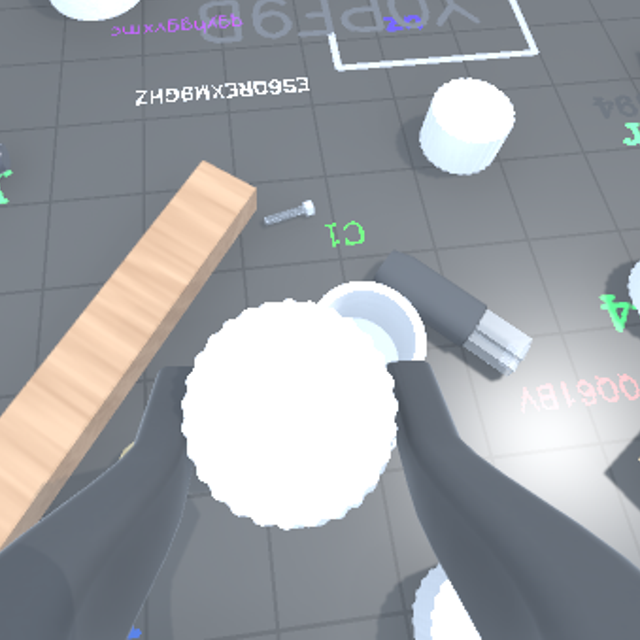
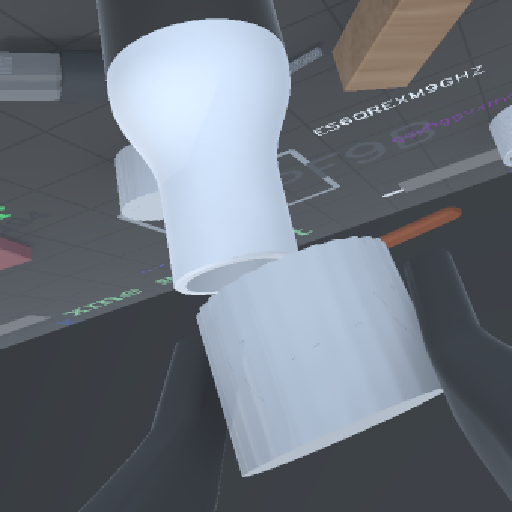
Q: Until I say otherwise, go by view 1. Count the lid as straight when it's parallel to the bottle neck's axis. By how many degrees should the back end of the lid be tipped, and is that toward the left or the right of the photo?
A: 8°, toward the right.
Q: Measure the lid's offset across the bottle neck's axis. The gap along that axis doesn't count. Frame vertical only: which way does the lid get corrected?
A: Toward the top
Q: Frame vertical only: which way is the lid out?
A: Toward the bottom
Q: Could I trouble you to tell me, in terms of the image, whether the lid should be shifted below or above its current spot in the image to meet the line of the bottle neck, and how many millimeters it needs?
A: Above, 16.3 mm
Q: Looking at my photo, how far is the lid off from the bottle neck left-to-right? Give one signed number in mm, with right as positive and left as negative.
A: -12.6 mm
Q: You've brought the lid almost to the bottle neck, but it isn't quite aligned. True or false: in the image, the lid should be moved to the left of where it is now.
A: False
